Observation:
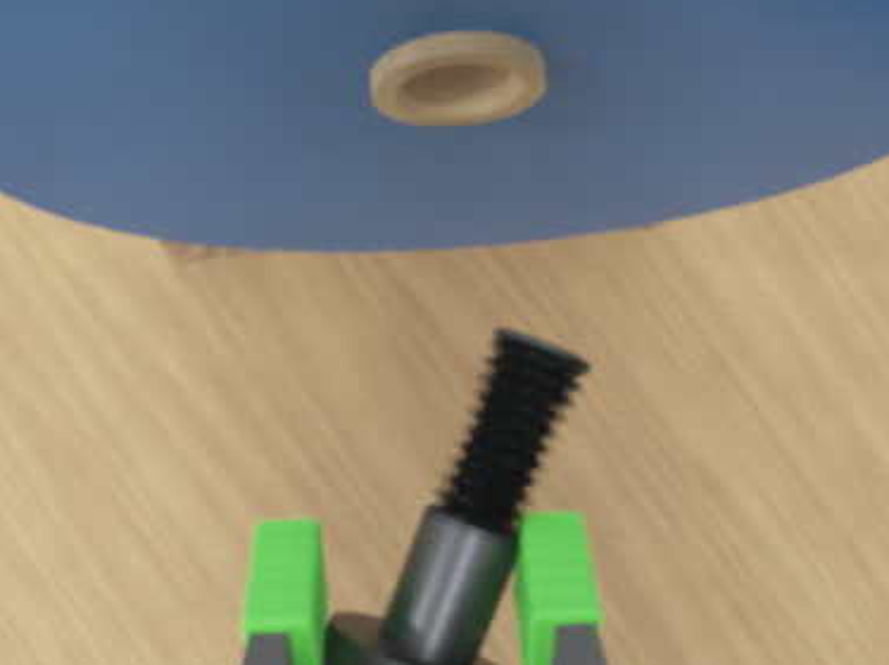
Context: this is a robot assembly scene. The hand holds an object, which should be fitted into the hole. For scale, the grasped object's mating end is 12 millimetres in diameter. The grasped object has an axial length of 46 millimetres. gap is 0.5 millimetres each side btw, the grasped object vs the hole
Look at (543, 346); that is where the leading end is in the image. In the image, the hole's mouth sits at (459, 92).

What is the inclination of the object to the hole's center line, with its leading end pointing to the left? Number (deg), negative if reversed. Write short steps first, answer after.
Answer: Leading end at (543, 346)
30 mm back along its center line: (445, 599)
If it were straight, that would be at (568, 619)
The difference has a component of 121.8 px to the left
At about 9.11 px/mm, that's 121.8 / 9.11 = 13.4 mm
Its tail end leans asin(13.4 / 30) = 27° that way, so its leading end points to the right
So: -27
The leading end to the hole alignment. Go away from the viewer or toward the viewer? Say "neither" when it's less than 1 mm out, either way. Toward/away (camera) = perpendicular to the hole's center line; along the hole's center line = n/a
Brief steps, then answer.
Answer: Leading end at (543, 346), hole at (459, 92)
Gap along the axis ≈ 32.9 mm
Pushed straight in, it lands at (513, 76)
Its miss has a component of 10.2 px toward the viewer
Scale that way ≈ 3.55 px/mm
Offset = 10.2 / 3.55 = 2.9 mm
So: away
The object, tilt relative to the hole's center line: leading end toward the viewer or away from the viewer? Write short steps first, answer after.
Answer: If it were straight, the object would be seen about 79° from end-on
It's seen about 84° from end-on
Its tail end leans 84 - 79 = 5° away from the viewer, so its leading end points toward the viewer
So: toward
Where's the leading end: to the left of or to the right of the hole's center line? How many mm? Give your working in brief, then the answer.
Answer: Leading end at (543, 346), hole at (459, 92)
Gap along the axis ≈ 32.9 mm
Pushed straight in, it lands at (513, 76)
Its miss has a component of 55.4 px to the right
Scale that way ≈ 8.57 px/mm
Offset = 55.4 / 8.57 = 6.5 mm
So: right, 6.5 mm
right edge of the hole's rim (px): (513, 86)
